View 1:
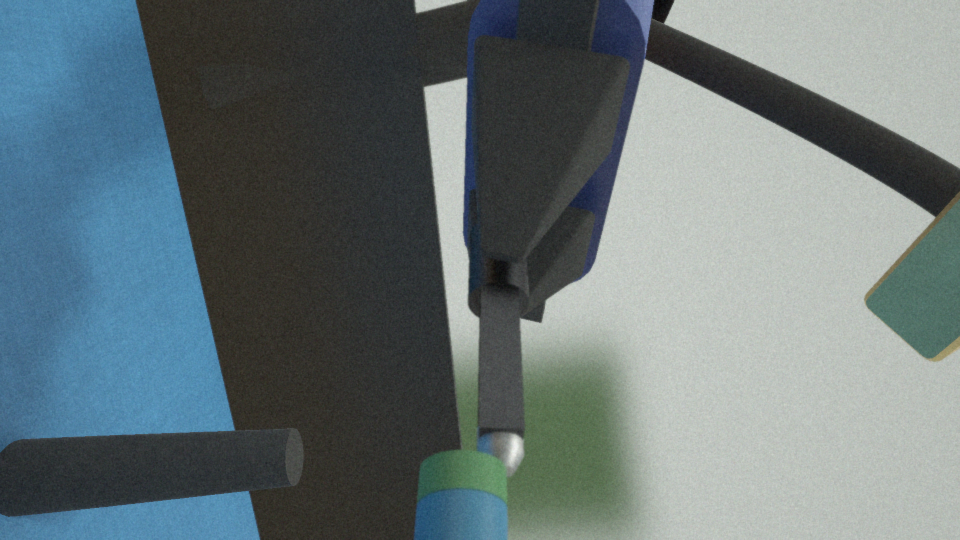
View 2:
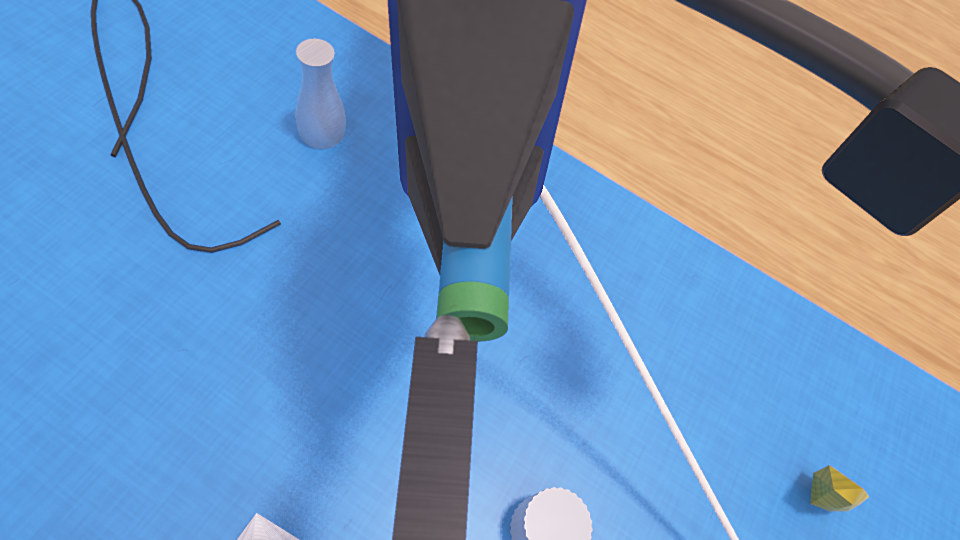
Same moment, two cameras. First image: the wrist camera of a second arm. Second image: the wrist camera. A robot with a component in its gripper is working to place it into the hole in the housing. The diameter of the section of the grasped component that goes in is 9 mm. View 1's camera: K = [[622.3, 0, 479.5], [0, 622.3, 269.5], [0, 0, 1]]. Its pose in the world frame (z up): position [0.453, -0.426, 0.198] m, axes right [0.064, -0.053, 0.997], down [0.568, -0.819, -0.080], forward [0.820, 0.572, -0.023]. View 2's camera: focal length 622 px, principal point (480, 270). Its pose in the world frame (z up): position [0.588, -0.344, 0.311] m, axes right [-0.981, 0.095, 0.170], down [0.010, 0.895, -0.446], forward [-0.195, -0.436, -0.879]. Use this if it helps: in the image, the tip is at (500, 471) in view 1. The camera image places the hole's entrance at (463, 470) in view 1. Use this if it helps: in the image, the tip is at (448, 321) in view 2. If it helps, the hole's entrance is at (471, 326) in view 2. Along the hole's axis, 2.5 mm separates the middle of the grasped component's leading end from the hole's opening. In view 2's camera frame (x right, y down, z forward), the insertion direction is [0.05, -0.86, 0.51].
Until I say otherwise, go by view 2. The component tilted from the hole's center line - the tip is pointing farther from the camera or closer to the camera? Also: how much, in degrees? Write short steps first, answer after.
Tip at (448, 321)
30 mm back along its center line: (435, 475)
If it were straight, that would be at (435, 475)
The difference has a component of 0.0 px farther from the camera
At about 1.25 px/mm, that's 0.0 / 1.25 = 0.0 mm
Its rear end leans asin(0.0 / 30) = 0° that way
Final answer: 0°
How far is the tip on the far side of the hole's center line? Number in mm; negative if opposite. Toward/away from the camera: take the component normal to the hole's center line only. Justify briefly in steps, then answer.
View 2: tip at (448, 321), hole at (471, 326)
View 1: tip at (500, 471), hole at (463, 470)
Let g be the gap along the axis, d the offset away from view 2's camera, and s the offset to the right in view 2
s ≈ -4.8 mm
In view 2 it looks -0.8 mm out along the axis: 0.9 g + 0.43 d + 0.01 s = -0.8
In view 1 it looks 7.0 mm across the axis (right is positive): -1.0 d + 0.01 s = 7.0
Solving: g = 2.5 mm, d = -7.0 mm
Final answer: -7.0
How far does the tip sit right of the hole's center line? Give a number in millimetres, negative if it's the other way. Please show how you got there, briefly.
Tip at (448, 321), hole at (471, 326)
Gap along the axis ≈ 2.5 mm
Pushed straight in, it lands at (449, 310)
Its miss has a component of 23.4 px left
Scale that way ≈ 4.83 px/mm
Offset = 23.4 / 4.83 = 4.8 mm
Final answer: -4.8
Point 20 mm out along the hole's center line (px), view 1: (466, 376)
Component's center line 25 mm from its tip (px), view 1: (499, 361)
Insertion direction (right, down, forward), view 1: [-0.01, 0.72, -0.69]
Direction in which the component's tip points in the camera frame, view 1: [-0.01, 0.72, -0.69]
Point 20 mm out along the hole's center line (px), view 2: (465, 419)
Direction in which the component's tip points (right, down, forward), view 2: [0.05, -0.86, 0.51]
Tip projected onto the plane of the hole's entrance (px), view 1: (500, 484)
